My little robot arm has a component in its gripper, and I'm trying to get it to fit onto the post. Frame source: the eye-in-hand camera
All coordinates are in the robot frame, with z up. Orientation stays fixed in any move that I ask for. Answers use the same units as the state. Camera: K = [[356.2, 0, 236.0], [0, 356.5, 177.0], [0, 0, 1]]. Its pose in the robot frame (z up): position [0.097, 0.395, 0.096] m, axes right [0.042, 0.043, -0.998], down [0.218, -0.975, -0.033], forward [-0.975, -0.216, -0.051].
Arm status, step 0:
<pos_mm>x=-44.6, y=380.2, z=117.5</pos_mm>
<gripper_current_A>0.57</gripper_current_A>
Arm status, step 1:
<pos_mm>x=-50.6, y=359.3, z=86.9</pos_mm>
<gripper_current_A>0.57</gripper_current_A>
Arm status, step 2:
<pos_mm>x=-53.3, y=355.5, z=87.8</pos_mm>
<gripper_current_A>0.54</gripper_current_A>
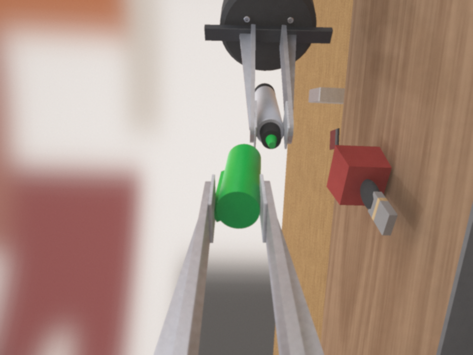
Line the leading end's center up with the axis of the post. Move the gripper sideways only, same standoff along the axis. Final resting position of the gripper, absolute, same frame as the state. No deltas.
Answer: x=-52.4, y=355.3, z=72.2
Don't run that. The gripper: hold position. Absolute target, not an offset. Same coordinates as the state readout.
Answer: x=-53.3, y=355.5, z=87.8
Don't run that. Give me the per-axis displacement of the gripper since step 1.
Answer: x=-2.7, y=-3.8, z=0.9
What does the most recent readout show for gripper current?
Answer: 0.54 A
